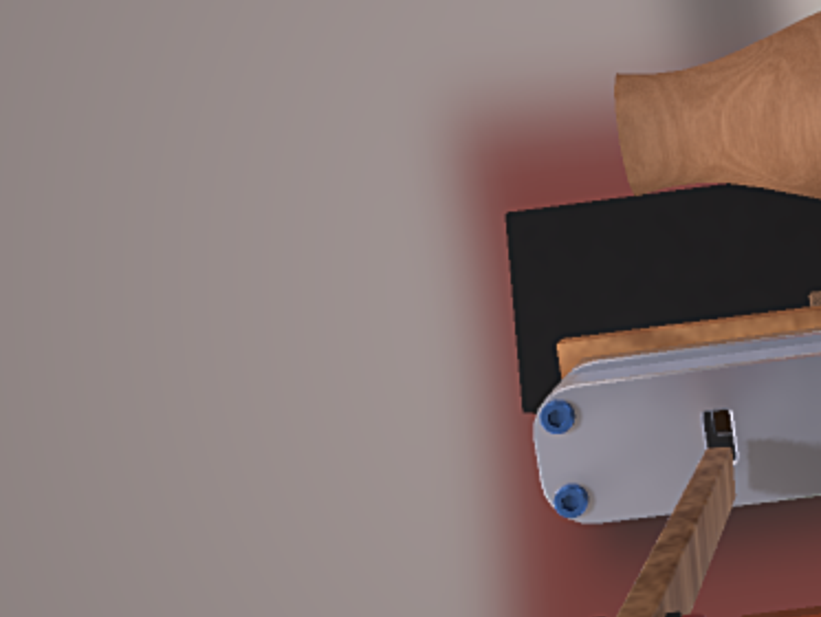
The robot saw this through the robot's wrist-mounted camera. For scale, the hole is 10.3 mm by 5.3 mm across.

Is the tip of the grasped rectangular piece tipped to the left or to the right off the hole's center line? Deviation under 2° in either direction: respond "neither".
Right
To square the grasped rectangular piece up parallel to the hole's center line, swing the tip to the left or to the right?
Left
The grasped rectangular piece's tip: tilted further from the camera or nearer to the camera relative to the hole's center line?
Nearer
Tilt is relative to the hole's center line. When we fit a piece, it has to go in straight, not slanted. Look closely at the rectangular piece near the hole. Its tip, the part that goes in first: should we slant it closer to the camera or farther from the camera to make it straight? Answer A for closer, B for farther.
B
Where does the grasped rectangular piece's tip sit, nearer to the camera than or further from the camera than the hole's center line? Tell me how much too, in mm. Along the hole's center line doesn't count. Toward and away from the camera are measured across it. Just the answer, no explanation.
Further, 4.3 mm
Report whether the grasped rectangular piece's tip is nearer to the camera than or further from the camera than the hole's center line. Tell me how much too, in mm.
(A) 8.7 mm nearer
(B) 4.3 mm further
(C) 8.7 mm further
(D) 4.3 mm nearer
B
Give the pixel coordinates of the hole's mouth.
(719, 437)
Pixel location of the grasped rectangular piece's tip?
(720, 473)
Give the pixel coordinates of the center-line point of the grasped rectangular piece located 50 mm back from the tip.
(663, 599)
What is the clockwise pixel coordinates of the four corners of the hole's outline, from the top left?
(701, 413), (729, 409), (736, 461), (709, 465)
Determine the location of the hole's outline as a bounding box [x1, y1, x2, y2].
[701, 409, 736, 465]
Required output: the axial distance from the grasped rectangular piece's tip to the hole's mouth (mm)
8.0 mm
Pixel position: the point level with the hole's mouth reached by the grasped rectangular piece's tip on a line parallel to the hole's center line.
(723, 460)
